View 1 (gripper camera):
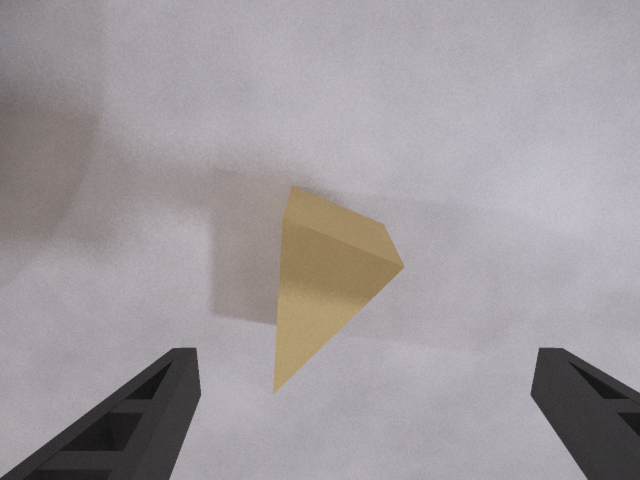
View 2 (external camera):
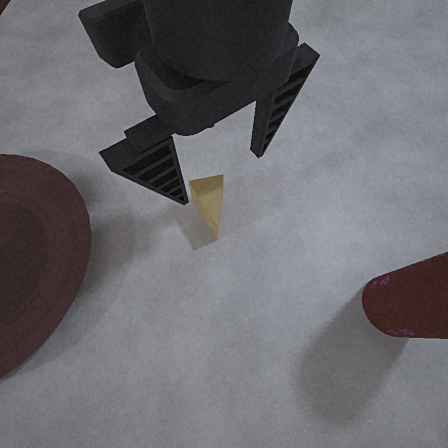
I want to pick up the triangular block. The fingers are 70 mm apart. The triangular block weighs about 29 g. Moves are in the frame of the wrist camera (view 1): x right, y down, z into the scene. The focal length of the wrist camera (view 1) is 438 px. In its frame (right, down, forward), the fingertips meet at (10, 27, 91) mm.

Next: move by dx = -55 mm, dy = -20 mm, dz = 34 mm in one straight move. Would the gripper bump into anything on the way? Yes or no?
Yes

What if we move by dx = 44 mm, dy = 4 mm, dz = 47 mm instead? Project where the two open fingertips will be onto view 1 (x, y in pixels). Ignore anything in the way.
(379, 340) and (600, 340)

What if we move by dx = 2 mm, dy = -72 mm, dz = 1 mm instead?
(209, 25) and (543, 26)

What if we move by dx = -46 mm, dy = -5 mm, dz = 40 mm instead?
(82, 313) and (315, 313)

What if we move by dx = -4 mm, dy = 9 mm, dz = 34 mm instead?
(217, 365) and (461, 365)
